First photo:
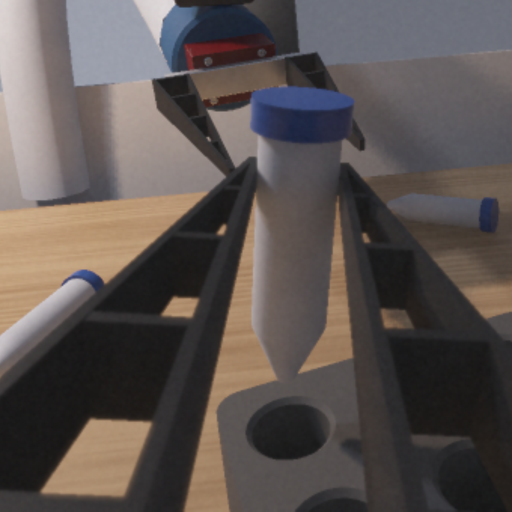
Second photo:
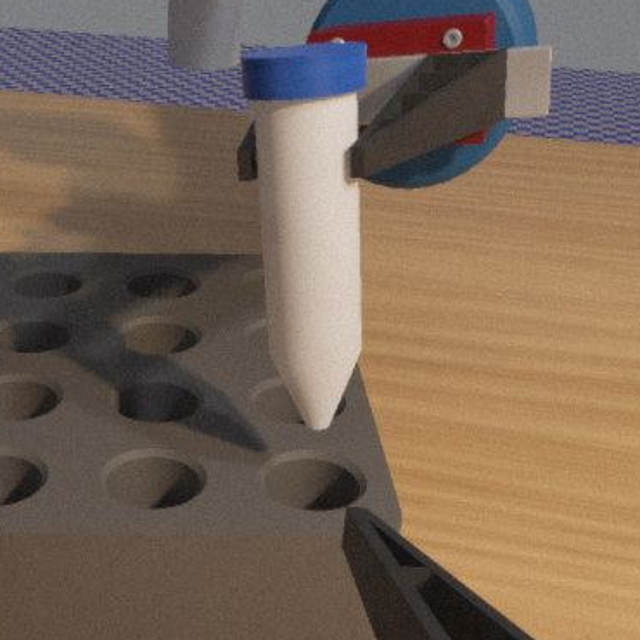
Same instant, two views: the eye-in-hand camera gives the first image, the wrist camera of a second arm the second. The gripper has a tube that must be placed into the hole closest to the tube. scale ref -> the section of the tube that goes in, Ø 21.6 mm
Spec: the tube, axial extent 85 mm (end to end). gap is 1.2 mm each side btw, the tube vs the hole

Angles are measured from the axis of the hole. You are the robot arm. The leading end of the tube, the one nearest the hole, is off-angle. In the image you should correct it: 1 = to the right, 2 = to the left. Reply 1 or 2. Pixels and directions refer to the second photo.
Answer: 2

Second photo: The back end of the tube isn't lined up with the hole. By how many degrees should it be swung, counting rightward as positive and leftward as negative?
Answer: +7°

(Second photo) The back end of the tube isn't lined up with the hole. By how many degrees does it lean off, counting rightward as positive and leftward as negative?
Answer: -7°

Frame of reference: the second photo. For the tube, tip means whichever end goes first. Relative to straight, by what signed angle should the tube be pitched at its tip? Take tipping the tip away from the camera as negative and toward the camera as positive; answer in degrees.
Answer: -7°
